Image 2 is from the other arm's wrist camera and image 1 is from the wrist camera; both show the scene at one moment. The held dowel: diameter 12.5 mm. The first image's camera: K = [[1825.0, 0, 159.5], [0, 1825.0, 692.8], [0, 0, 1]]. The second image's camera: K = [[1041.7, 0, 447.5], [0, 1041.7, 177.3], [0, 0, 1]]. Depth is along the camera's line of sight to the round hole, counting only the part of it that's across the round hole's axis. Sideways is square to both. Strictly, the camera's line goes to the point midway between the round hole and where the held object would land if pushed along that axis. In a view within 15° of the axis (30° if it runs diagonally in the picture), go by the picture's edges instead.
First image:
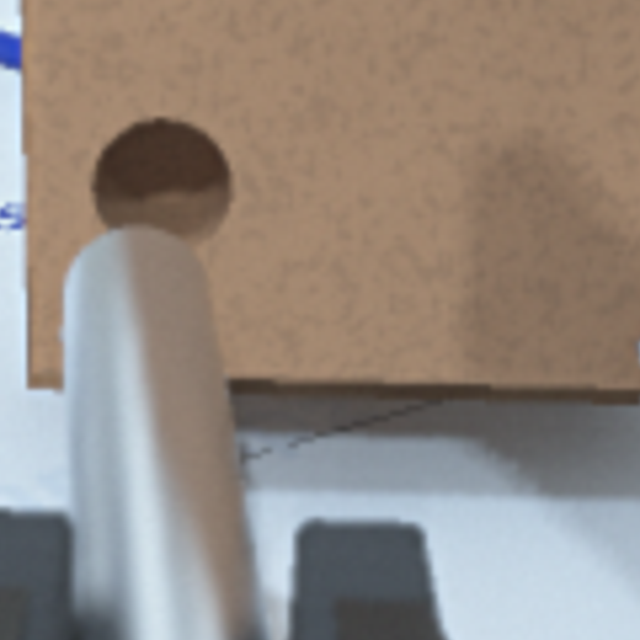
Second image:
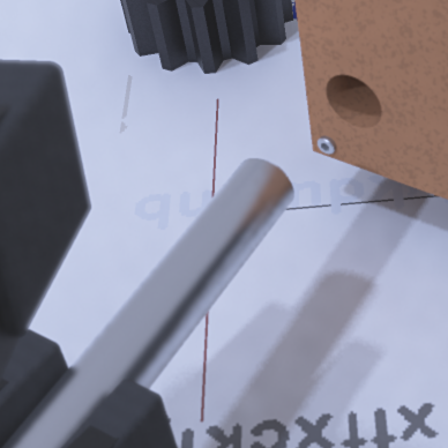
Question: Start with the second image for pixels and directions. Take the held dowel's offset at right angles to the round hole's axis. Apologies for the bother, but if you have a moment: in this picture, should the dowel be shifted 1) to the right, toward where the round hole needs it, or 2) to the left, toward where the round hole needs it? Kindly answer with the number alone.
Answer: 1

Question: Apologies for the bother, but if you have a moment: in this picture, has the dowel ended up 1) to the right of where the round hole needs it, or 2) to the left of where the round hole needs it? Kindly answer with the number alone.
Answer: 2

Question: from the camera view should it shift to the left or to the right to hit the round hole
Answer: to the right

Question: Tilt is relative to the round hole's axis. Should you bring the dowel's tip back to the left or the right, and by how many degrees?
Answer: The right, 2.9°

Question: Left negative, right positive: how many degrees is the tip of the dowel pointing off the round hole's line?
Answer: -2.9°

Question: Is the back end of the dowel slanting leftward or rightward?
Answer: It slants rightward.
